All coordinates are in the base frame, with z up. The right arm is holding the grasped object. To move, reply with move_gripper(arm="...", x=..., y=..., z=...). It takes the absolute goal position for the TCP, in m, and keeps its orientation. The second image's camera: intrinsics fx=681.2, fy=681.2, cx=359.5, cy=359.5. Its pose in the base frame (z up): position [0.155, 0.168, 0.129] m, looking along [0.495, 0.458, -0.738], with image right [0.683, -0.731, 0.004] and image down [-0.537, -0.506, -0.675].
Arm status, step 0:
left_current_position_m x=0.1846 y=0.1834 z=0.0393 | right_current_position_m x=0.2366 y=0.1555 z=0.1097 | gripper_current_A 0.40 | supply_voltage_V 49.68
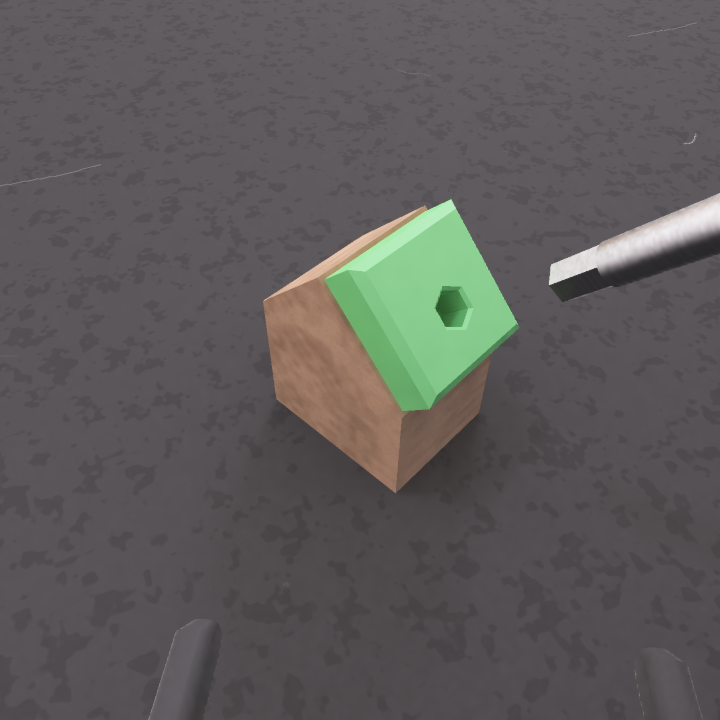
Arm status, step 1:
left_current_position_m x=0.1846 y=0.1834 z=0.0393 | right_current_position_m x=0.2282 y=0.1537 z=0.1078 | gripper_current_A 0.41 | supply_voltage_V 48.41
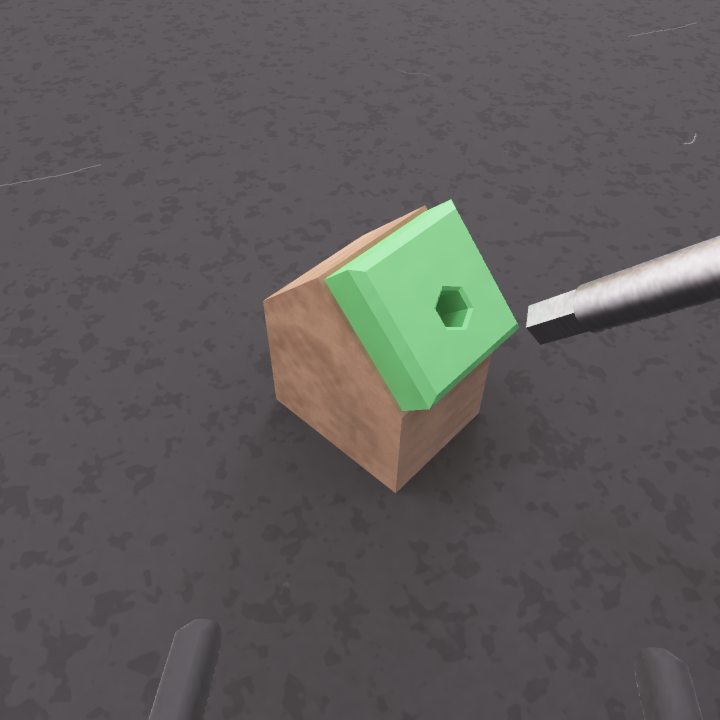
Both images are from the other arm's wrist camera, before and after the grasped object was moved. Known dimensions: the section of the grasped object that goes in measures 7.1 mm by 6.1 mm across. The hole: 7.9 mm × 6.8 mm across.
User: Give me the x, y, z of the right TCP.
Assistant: x=0.2282 y=0.1537 z=0.1078
